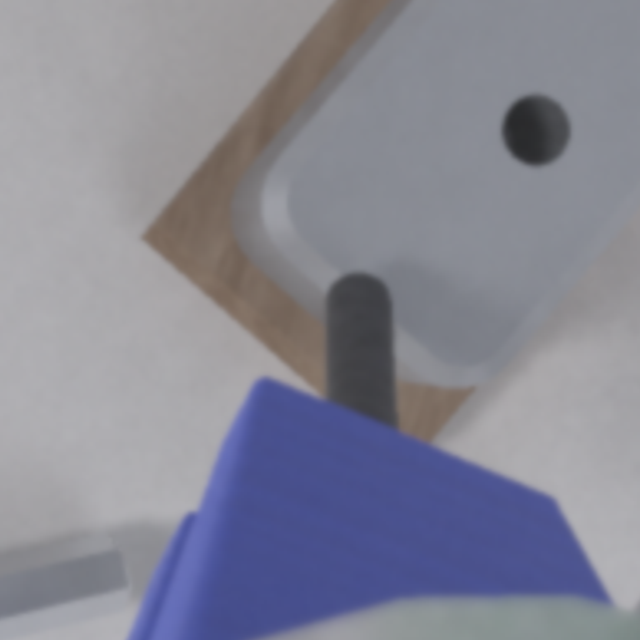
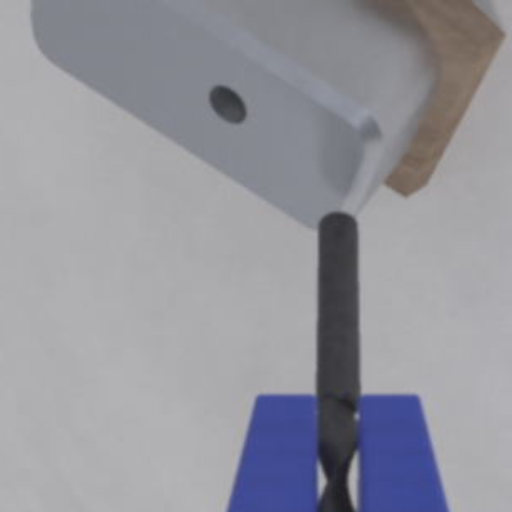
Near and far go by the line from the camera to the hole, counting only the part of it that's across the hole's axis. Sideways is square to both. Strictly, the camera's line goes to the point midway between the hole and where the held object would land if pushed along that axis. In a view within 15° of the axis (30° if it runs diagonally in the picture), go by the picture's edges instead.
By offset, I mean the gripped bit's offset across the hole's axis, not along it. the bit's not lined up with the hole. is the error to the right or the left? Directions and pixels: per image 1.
to the left
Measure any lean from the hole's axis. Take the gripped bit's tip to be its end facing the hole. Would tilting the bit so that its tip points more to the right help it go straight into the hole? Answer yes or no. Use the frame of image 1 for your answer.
no
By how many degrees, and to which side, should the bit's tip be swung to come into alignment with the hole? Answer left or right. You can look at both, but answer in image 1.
9.7 degrees, left
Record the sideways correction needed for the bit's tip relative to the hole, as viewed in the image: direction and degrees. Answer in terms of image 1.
Left, 9.7°
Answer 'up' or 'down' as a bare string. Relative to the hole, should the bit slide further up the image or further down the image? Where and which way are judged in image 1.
up
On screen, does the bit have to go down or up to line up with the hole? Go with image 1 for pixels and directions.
Up
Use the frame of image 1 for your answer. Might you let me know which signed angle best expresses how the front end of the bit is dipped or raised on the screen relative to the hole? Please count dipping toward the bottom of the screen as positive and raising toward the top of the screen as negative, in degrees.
-26.6°
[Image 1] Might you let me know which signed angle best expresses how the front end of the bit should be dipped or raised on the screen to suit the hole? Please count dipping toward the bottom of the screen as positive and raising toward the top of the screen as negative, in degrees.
+26.6°
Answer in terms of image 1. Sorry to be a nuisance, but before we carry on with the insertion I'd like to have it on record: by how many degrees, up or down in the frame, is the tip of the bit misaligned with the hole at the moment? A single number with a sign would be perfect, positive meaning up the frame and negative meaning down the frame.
+26.6°
